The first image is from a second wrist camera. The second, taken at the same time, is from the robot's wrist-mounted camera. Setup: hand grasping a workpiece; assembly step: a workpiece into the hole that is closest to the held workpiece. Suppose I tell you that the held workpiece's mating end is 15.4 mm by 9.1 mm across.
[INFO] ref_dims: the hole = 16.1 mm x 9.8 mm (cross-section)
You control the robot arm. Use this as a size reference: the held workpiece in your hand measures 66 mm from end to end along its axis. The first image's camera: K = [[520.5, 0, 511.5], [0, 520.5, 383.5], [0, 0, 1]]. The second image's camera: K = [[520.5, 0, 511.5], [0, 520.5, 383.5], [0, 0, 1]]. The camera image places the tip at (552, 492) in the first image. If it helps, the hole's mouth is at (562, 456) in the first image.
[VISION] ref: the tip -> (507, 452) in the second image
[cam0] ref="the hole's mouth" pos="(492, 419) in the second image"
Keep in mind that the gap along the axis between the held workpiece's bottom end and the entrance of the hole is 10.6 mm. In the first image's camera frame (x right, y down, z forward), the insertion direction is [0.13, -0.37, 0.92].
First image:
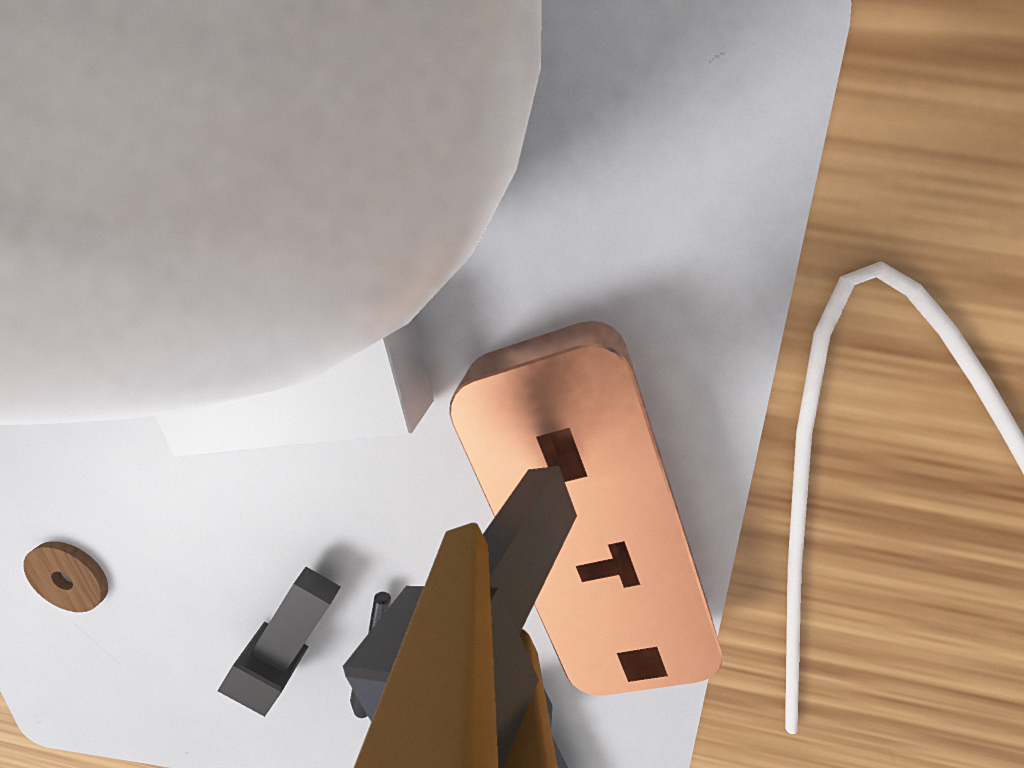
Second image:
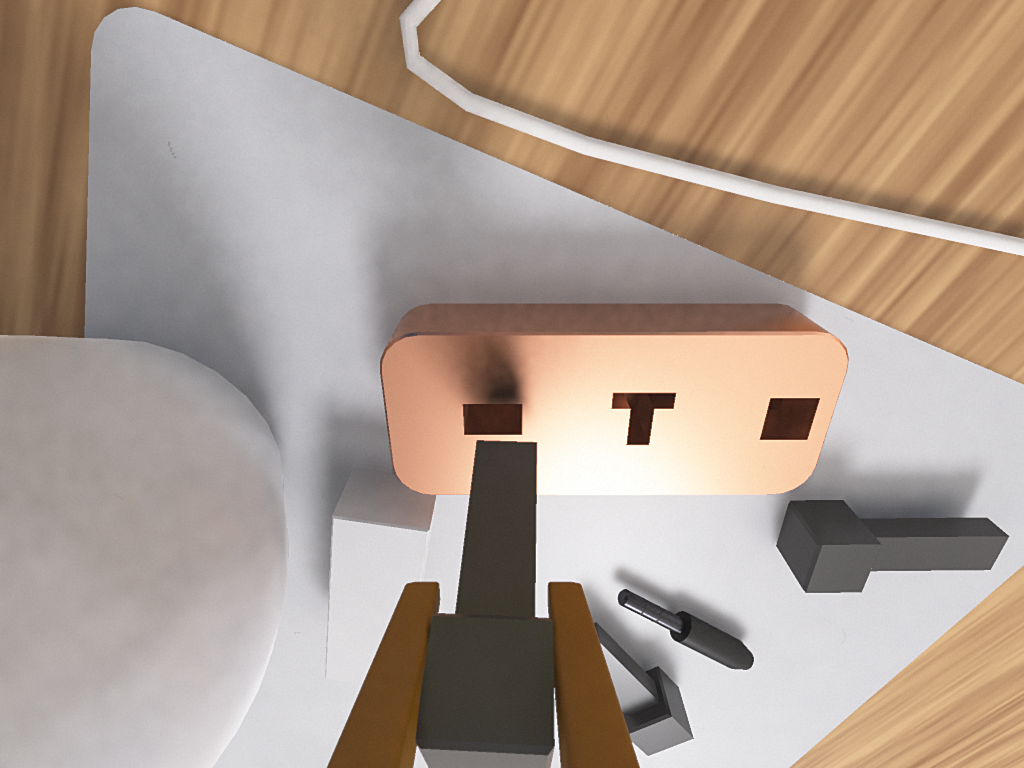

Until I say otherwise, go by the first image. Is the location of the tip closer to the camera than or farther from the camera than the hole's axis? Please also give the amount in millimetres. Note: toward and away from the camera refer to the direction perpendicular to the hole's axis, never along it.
farther, 5.0 mm
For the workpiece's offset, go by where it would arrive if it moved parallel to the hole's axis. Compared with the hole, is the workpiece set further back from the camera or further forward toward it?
Further back
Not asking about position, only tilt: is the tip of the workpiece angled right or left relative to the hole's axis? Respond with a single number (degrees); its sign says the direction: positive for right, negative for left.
16
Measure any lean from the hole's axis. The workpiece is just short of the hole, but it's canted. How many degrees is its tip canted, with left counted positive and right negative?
-16°
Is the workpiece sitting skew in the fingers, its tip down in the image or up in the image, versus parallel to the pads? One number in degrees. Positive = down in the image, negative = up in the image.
3
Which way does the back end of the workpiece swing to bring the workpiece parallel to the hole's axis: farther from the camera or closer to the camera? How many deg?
closer, 4°
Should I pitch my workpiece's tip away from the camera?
Yes.
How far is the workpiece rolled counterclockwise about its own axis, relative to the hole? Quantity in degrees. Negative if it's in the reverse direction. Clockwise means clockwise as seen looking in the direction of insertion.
0
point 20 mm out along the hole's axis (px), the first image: (558, 497)
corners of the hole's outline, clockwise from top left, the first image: (535, 436), (569, 427), (587, 476), (554, 484)
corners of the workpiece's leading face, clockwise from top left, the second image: (476, 440), (537, 441), (536, 464), (478, 462)
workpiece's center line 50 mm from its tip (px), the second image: (493, 660)
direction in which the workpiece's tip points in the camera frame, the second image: [0.05, -0.68, 0.73]
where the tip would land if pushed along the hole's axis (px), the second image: (507, 430)
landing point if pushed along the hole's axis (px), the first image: (554, 471)
